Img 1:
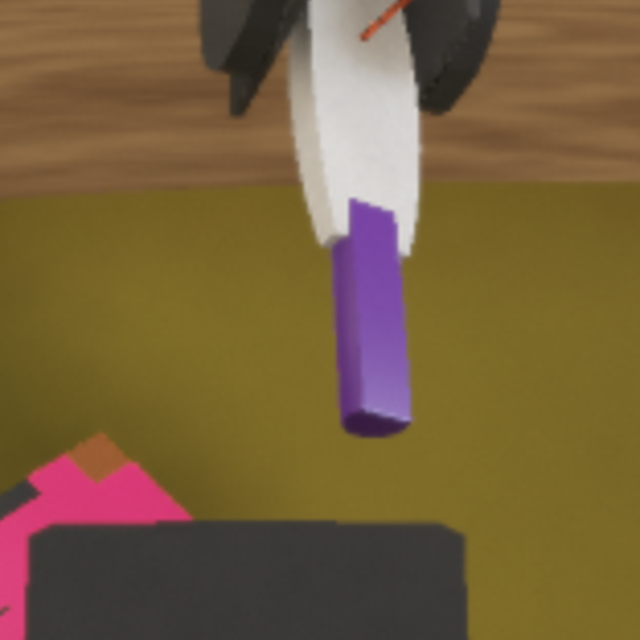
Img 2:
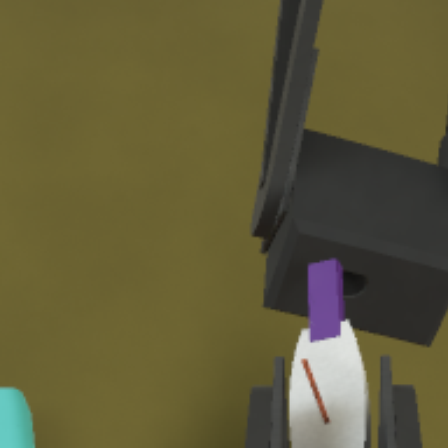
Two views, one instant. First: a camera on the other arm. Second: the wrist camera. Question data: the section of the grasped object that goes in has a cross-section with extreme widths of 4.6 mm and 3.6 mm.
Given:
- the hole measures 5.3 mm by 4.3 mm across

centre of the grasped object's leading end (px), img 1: [376, 423]
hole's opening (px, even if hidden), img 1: [289, 556]
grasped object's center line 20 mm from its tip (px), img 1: [359, 168]
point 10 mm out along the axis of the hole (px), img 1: [288, 419]
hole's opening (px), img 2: [348, 282]
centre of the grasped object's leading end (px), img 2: [324, 268]
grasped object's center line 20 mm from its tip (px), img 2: [328, 367]
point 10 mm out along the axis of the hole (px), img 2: [350, 324]
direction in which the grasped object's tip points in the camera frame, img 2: [-0.01, -0.74, 0.67]
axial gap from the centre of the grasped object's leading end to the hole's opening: 0.0069 m
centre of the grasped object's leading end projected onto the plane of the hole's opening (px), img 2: [324, 240]
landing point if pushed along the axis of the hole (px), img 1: [378, 523]
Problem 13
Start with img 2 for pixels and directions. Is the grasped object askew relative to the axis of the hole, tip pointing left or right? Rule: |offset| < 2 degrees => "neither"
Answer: neither
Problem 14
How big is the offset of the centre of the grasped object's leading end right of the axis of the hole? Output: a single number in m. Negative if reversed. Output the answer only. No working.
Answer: -0.0033
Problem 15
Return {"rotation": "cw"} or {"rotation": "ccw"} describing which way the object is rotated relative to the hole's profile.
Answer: {"rotation": "ccw"}
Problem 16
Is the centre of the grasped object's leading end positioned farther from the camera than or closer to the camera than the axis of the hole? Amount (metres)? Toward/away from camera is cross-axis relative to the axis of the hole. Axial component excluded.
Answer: 0.0075 m closer
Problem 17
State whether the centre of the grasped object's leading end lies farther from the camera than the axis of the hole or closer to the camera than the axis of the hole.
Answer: closer
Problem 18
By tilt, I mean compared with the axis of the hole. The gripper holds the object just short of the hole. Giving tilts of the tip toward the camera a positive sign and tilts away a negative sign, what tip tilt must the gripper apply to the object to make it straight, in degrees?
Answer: -2°
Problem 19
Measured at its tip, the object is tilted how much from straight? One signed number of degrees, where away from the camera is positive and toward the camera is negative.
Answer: -2°
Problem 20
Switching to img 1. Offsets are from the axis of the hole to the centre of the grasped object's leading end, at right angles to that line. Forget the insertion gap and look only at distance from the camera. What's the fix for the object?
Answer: Move it away from the camera.
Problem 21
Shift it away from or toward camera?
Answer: Away
